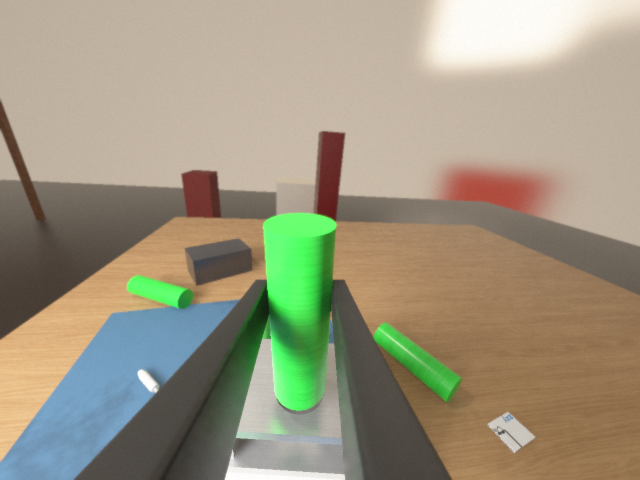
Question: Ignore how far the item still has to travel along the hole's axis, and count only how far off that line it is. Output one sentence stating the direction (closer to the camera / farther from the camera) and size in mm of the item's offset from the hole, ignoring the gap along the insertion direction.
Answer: The item is 4.9 mm closer to the camera.
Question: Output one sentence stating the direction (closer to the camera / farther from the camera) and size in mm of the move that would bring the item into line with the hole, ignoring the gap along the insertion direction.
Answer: Move it 4.9 mm farther from the camera.
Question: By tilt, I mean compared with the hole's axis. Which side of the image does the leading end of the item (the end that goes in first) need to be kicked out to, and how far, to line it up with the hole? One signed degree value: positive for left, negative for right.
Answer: 2.5°
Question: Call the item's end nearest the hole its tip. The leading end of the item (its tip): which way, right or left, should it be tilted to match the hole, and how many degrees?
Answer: Left, 2.5°
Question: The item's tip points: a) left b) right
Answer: b
